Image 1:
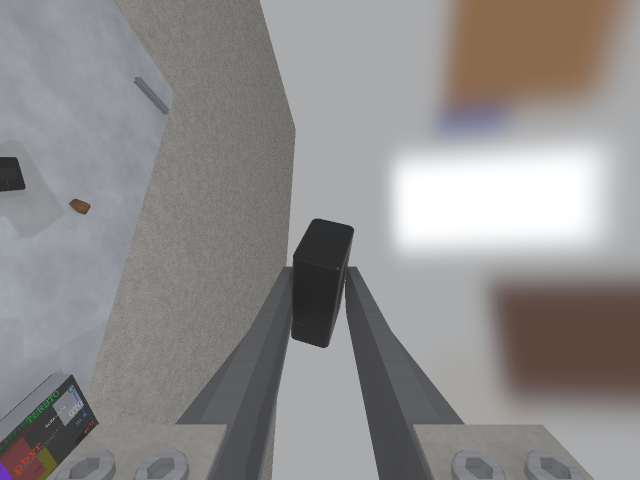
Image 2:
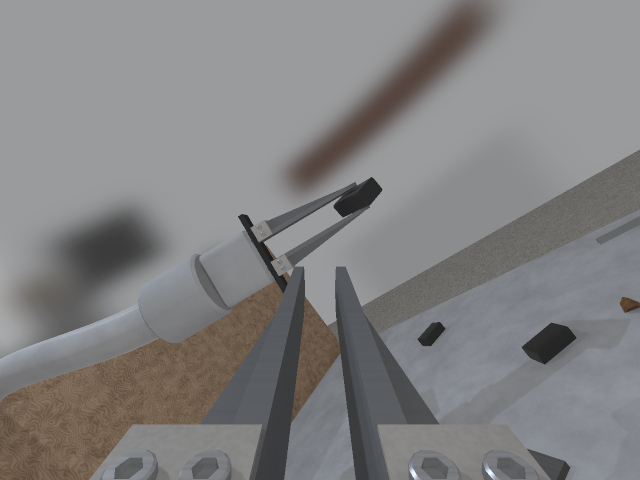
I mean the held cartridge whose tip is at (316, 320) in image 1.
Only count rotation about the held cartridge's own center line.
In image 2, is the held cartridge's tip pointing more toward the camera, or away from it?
toward
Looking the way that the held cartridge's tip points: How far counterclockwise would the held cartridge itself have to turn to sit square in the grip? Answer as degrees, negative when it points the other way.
+16
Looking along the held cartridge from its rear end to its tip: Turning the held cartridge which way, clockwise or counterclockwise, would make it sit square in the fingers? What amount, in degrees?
counterclockwise, 16°
